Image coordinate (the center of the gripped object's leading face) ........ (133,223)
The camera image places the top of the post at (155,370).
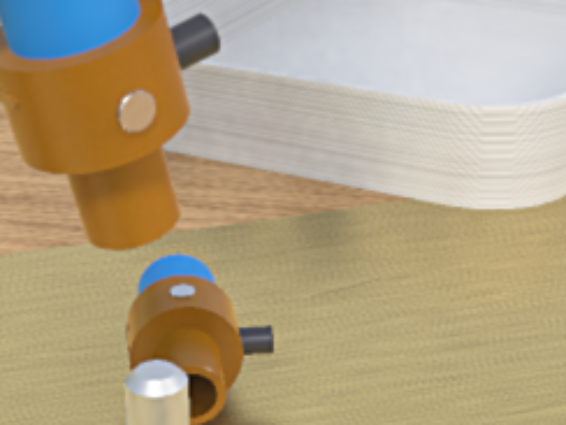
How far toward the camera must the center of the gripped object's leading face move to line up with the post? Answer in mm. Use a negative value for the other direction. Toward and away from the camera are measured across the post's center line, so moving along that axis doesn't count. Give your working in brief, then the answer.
Bottom at (133,223), post at (155,370)
Gap along the axis ≈ 26.5 mm
Pushed straight on, it lands at (141,377)
Its miss has a component of 5.8 px toward the camera
Scale that way ≈ 3.14 px/mm
Offset = 5.8 / 3.14 = 1.8 mm
Final answer: -1.8
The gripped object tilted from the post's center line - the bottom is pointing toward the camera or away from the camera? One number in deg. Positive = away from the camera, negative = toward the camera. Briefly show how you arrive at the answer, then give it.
If it were straight, the gripped object would be seen about 66° from end-on
It's seen about 60° from end-on
Its rear end leans 66 - 60 = 6° toward the camera, so its bottom points away from the camera
Final answer: 6
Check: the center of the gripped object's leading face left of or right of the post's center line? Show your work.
Bottom at (133,223), post at (155,370)
Gap along the axis ≈ 26.5 mm
Pushed straight on, it lands at (141,377)
Its miss has a component of 14.6 px left
Scale that way ≈ 6.31 px/mm
Offset = 14.6 / 6.31 = 2.3 mm
Final answer: left
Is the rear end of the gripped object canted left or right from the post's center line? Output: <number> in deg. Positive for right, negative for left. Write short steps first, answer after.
Bottom at (133,223)
30 mm back along its center line: (79,44)
If it were straight, that would be at (123,29)
The difference has a component of 44.2 px left
At about 7.13 px/mm, that's 44.2 / 7.13 = 6.2 mm
Its rear end leans asin(6.2 / 30) = 12° that way, so its bottom points right
Final answer: -12
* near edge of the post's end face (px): (156,380)
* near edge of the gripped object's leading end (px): (135,249)
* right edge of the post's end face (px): (176,369)
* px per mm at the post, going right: 6.3
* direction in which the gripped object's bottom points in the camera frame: [0.24, 0.80, 0.55]
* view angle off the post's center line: 60°
